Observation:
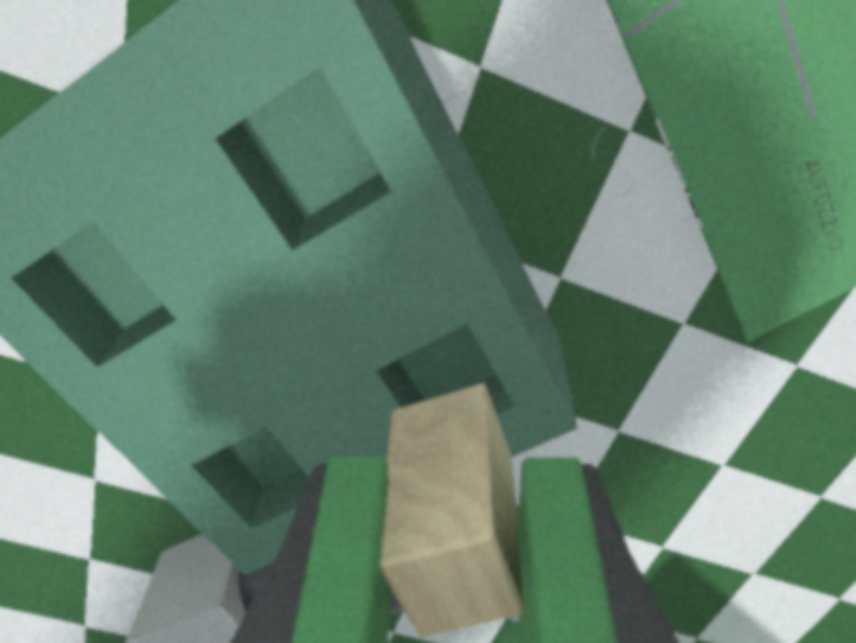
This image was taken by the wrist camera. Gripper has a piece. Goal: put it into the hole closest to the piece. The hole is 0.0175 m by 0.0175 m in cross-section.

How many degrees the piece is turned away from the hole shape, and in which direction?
9.8° clockwise

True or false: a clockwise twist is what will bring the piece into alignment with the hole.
False

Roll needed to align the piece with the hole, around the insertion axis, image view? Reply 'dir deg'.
ccw 9.8

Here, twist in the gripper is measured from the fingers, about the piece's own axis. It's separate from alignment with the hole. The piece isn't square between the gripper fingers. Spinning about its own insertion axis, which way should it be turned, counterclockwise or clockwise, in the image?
clockwise

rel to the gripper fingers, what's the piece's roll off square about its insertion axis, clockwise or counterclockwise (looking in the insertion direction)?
counterclockwise

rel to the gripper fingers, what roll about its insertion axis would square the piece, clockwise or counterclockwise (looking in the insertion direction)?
clockwise

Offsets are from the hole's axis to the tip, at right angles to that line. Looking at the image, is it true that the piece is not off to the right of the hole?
No

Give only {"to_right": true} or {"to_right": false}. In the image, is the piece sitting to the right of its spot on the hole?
{"to_right": true}

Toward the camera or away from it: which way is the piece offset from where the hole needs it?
Away

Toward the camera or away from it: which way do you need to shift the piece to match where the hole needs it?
Toward

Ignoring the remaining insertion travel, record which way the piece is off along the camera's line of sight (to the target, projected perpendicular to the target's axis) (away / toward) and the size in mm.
Away, 2.9 mm
